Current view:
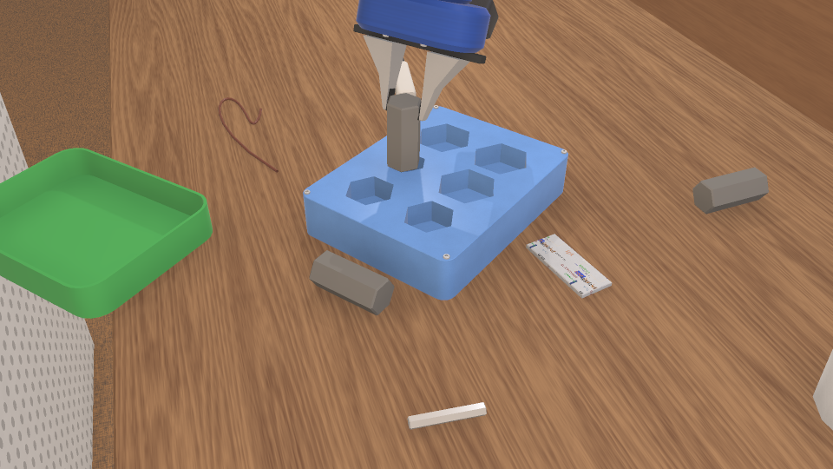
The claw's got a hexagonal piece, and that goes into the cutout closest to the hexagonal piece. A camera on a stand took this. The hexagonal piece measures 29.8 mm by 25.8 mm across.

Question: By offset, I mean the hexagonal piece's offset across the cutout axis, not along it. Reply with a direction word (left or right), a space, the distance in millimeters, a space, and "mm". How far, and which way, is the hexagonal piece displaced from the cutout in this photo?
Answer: left 4.8 mm

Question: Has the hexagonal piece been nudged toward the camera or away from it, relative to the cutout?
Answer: Toward it

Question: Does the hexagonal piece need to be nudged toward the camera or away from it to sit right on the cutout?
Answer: Away from it
